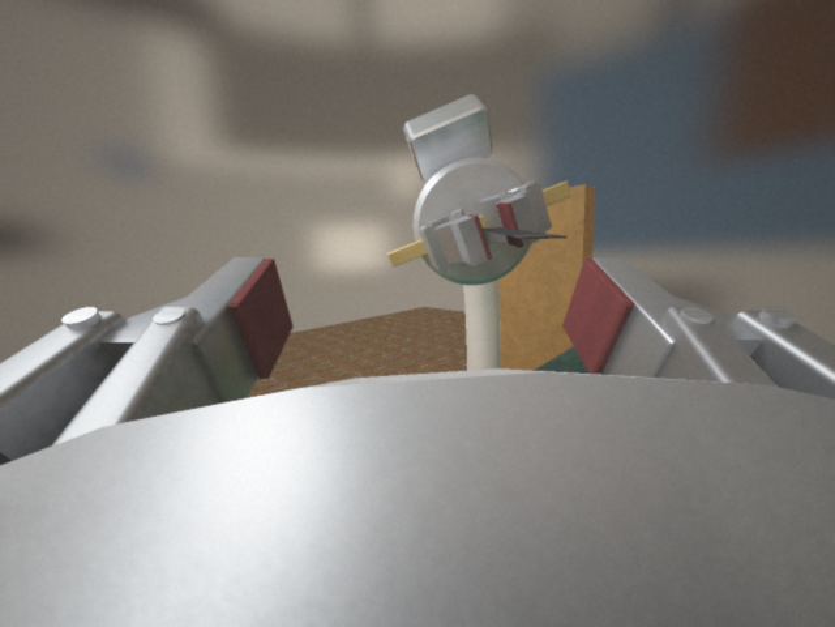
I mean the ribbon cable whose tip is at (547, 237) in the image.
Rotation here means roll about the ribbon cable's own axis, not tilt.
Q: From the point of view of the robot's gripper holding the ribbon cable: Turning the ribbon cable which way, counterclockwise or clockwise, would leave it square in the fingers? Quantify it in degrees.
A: clockwise, 21 degrees
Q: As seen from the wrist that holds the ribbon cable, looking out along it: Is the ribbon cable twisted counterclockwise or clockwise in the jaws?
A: counterclockwise
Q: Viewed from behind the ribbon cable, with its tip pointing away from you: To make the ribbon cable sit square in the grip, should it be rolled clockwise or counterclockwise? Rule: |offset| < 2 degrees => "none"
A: clockwise
